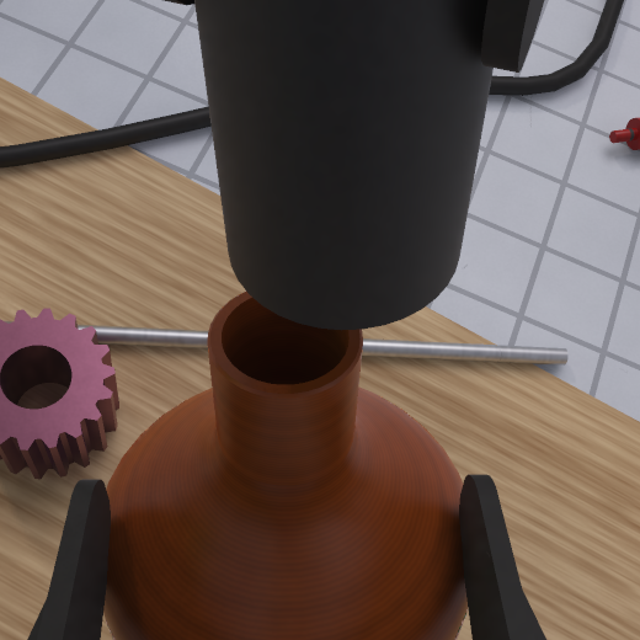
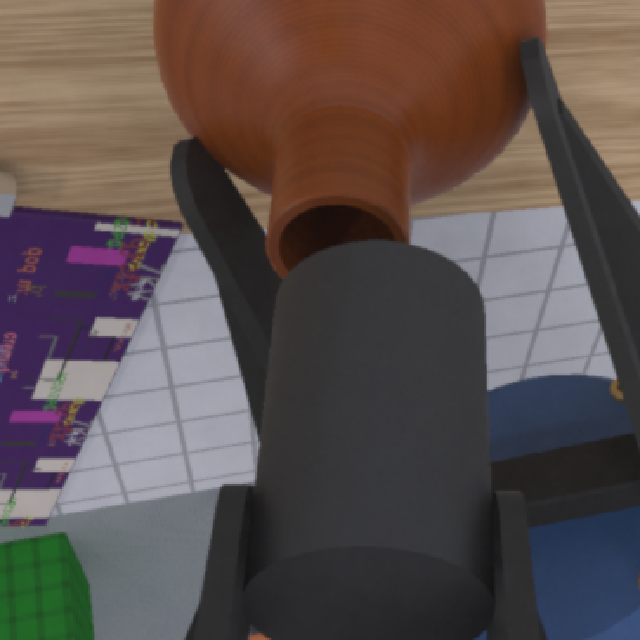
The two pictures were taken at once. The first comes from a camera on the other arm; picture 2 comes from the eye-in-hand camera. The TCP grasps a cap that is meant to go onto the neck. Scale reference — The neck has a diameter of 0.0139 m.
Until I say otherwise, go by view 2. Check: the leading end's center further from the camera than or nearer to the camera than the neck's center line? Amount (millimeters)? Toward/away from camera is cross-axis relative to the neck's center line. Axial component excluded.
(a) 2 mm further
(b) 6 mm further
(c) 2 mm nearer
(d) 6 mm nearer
c
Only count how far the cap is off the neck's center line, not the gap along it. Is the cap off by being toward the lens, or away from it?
Toward the lens, 2 mm.
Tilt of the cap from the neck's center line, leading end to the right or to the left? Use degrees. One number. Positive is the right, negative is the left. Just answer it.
0
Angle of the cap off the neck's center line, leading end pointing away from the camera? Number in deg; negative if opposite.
-4
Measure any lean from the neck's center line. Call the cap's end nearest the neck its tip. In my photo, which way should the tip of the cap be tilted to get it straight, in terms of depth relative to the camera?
Away from the camera
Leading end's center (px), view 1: (343, 242)
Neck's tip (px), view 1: (285, 335)
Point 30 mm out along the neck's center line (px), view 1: (283, 10)
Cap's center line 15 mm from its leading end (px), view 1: (347, 81)
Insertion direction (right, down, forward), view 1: [-0.02, 0.64, 0.76]
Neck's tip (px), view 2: (338, 250)
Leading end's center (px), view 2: (380, 310)
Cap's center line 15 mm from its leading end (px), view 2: (374, 451)
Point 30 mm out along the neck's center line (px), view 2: (321, 505)
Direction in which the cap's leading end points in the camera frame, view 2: [0.01, -0.77, 0.64]
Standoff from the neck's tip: 10 mm
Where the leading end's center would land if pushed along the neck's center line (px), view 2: (382, 233)
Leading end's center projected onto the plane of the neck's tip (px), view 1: (338, 330)
